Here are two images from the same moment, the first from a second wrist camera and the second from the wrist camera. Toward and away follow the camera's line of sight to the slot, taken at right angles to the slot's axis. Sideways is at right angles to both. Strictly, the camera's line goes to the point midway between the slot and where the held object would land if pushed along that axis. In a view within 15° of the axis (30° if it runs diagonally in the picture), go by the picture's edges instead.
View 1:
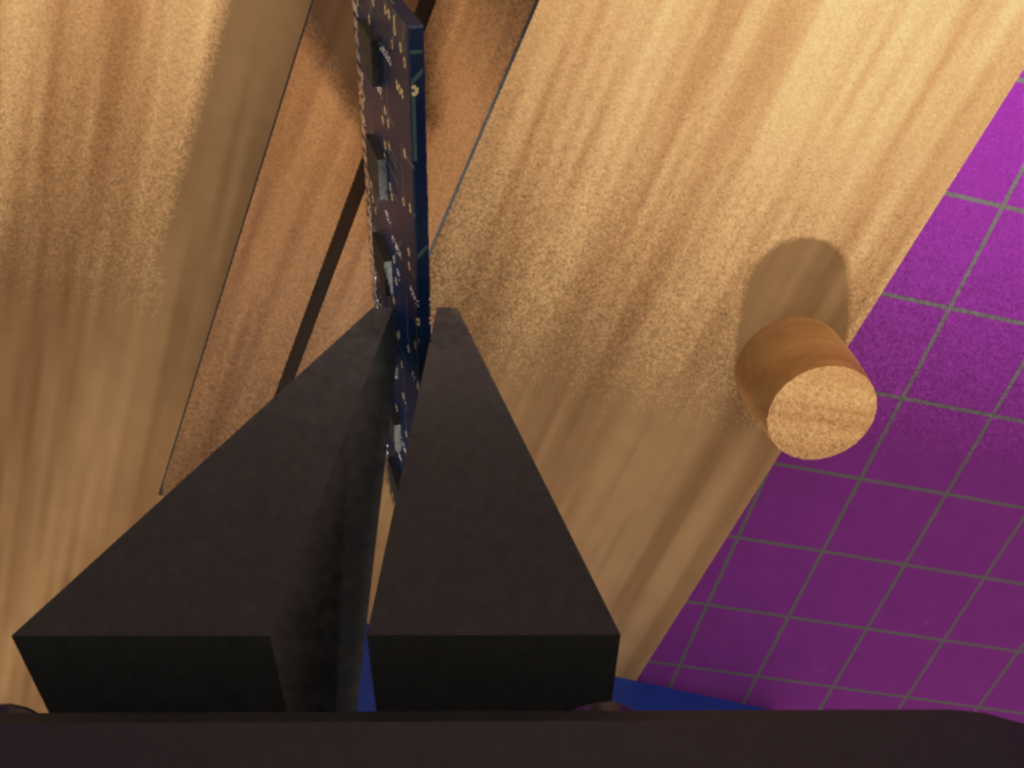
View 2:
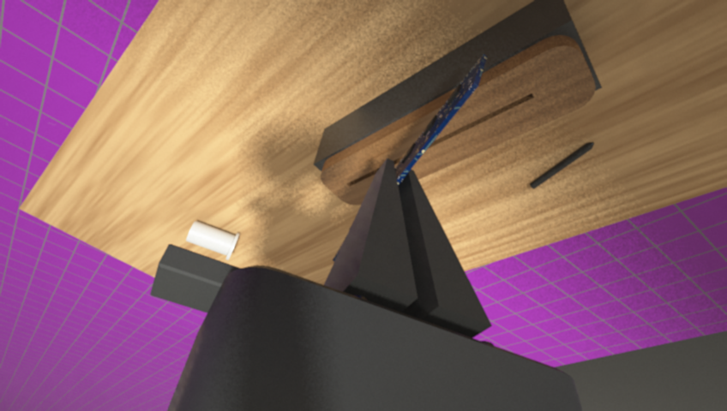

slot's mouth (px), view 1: (334, 251)
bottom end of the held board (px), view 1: (376, 270)
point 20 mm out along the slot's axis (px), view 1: (313, 301)
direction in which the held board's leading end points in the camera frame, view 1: [-0.30, -0.59, 0.75]
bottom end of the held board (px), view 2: (412, 148)
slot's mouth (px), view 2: (427, 146)
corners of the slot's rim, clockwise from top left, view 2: (348, 182), (527, 95), (529, 99), (351, 185)
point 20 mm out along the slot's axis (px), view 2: (425, 179)
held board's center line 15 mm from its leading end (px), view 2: (404, 164)
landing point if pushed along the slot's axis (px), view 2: (413, 138)
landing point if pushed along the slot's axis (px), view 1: (380, 255)
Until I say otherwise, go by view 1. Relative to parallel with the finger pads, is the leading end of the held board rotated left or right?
left
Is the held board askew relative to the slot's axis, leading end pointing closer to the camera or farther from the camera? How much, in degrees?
2 degrees closer
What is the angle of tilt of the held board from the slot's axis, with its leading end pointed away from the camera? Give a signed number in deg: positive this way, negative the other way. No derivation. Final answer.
-2
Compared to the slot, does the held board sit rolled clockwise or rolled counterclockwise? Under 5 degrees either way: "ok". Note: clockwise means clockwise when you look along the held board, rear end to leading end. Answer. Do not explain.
counterclockwise
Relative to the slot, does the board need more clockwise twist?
Yes.
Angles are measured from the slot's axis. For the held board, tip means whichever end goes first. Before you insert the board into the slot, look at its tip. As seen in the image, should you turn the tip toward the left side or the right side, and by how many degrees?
The right side, 18 degrees
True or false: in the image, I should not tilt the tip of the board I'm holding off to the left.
True
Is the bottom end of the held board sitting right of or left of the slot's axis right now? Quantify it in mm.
7 mm right
